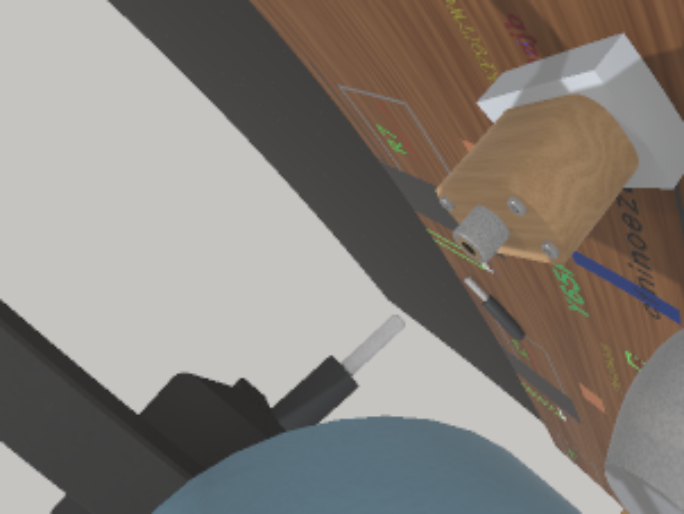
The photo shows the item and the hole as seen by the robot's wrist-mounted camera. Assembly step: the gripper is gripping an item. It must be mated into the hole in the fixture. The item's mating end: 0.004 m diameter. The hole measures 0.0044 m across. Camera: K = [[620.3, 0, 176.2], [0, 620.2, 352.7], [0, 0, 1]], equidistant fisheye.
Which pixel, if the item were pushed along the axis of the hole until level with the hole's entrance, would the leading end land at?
(464, 247)
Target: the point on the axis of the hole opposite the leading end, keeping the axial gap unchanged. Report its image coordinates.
(404, 320)
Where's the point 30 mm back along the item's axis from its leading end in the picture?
(306, 405)
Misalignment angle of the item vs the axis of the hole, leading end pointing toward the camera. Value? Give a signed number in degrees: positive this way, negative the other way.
-4
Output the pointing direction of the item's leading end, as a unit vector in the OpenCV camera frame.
[0.73, -0.67, -0.11]
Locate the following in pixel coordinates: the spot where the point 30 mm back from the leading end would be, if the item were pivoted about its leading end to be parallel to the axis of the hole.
(312, 411)
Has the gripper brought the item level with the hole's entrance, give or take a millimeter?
no
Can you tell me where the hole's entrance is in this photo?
(468, 248)
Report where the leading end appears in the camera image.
(400, 318)
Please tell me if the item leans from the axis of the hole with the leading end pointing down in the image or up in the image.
down
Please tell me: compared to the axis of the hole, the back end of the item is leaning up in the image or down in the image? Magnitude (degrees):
up, 4 deg
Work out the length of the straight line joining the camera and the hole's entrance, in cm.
15.0 cm
